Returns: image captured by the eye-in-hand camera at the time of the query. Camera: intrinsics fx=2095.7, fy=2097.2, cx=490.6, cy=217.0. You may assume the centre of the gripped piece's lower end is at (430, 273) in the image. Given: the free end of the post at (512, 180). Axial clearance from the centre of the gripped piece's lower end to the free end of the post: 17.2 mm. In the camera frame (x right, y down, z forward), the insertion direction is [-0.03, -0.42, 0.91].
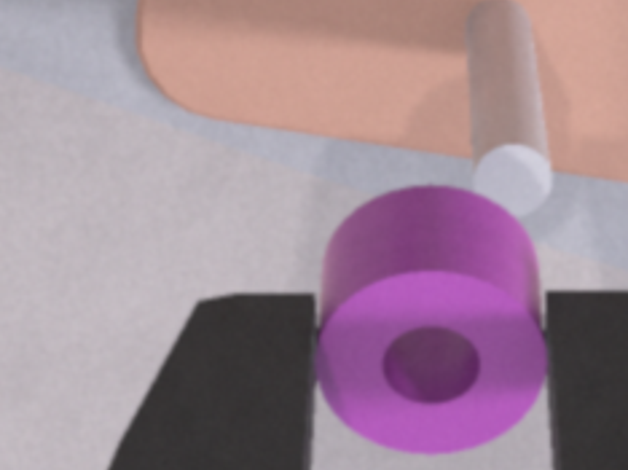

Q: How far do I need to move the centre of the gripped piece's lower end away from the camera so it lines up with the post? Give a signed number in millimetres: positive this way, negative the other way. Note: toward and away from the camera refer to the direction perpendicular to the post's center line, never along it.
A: 1
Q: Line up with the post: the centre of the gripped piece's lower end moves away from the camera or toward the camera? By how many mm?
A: 1 mm away
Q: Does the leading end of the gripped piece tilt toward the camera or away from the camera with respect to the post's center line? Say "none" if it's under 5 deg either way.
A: Toward
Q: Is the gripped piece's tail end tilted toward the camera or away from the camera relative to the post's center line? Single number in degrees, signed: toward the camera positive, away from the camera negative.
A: -9
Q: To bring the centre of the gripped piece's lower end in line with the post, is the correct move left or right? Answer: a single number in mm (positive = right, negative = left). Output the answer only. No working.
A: 7
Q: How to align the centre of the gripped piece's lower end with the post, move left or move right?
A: Right
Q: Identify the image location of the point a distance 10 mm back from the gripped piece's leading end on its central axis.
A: (431, 357)
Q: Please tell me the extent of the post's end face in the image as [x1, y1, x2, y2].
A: [473, 144, 551, 216]
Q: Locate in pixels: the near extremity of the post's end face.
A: (511, 144)
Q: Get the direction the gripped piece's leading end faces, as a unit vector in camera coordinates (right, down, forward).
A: [-0.03, -0.56, 0.83]
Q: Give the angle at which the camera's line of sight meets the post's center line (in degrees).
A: 24
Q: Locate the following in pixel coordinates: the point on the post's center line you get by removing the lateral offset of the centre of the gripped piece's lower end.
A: (521, 275)
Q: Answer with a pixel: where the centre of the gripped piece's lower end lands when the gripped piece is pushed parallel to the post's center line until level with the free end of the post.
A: (429, 179)
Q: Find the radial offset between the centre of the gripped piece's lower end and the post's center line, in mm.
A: 7
